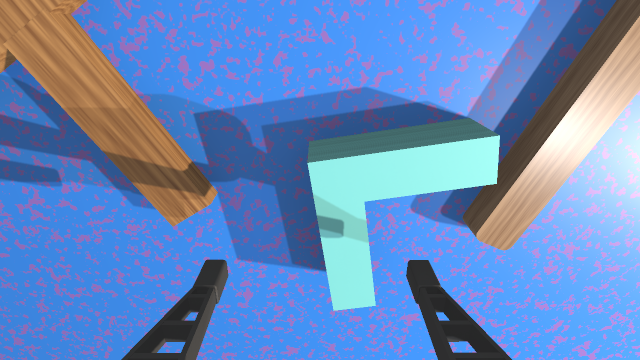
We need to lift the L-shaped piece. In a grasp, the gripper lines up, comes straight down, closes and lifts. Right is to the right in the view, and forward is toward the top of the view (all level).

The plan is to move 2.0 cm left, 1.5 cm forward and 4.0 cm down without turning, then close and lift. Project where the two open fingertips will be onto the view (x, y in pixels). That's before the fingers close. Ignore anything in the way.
(206, 196) and (354, 196)

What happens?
A finger hits the L-shaped piece on the way in.

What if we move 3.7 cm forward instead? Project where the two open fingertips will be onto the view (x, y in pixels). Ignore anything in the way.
(217, 192) and (416, 192)

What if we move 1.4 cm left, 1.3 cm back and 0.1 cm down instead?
(200, 289) and (372, 289)

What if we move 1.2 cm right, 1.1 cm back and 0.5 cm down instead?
(258, 281) and (426, 281)

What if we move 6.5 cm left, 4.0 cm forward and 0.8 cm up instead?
(32, 193) and (245, 194)
